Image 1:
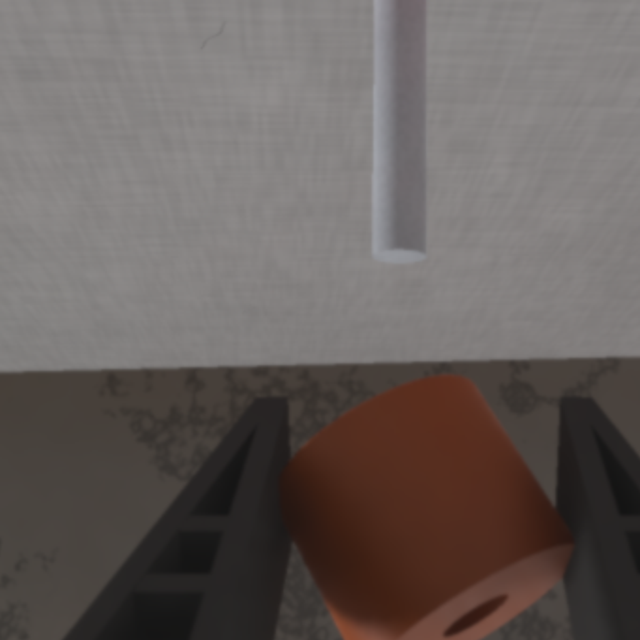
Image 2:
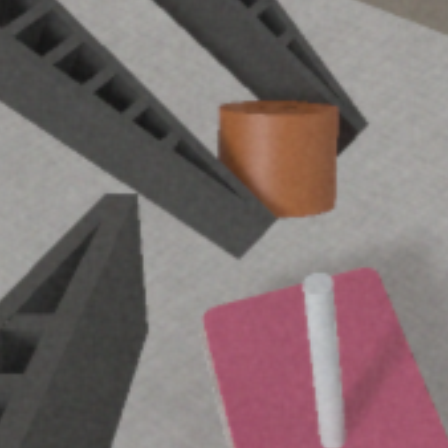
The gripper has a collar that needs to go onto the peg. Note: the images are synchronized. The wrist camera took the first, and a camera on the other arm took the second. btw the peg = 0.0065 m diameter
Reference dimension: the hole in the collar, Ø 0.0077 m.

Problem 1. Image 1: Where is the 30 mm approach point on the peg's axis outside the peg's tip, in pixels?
[398, 514]
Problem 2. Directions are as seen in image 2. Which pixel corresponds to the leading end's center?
[276, 205]
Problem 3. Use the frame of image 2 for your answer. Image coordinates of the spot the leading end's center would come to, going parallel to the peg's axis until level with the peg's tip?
[285, 277]
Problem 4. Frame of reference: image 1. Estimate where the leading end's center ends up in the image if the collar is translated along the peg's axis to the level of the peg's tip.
[378, 240]
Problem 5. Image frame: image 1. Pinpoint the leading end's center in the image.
[376, 445]
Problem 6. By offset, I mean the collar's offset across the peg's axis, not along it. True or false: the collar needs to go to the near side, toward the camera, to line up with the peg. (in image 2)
True
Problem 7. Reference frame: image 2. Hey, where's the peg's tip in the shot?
[318, 283]
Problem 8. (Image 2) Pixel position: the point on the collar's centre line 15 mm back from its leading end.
[277, 135]
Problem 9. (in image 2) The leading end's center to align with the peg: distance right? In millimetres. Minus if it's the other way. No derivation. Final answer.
+7.0
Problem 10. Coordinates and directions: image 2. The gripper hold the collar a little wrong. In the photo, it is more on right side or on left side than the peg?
Left side
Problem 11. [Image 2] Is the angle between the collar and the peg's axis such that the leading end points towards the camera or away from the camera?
towards
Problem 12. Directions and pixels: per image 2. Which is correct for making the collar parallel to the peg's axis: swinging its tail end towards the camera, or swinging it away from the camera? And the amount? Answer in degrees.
33 degrees towards
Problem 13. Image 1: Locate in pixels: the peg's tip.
[399, 256]
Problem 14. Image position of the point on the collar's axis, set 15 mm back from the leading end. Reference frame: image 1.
[445, 564]
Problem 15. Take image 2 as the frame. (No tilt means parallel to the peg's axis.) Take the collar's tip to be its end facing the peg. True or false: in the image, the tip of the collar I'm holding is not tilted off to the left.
False
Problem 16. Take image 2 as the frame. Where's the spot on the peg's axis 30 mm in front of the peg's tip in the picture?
[308, 187]
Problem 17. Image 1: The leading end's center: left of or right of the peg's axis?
left
